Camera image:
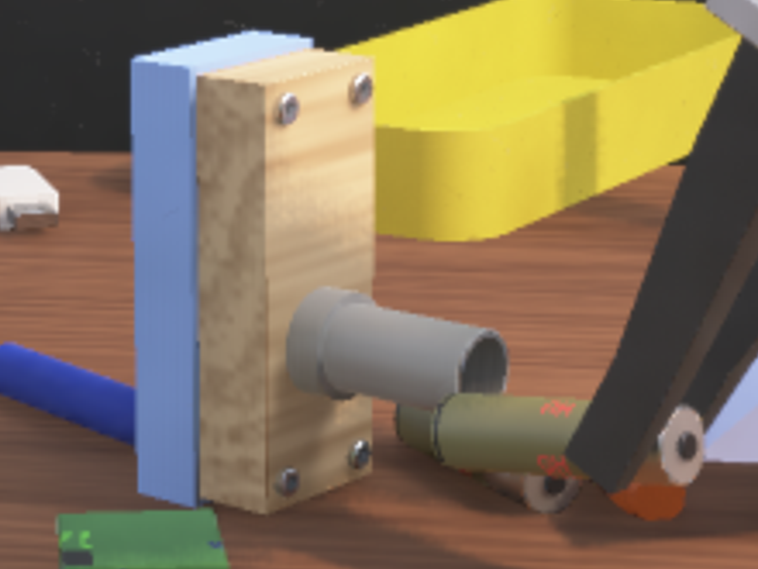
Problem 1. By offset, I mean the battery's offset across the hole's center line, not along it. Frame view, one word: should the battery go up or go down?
up
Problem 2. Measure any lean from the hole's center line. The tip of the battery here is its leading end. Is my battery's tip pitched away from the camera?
Yes.
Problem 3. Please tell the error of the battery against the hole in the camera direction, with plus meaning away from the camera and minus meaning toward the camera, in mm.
-10 mm
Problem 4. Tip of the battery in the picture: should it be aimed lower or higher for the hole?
higher
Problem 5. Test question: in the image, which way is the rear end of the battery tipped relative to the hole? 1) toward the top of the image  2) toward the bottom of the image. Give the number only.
1
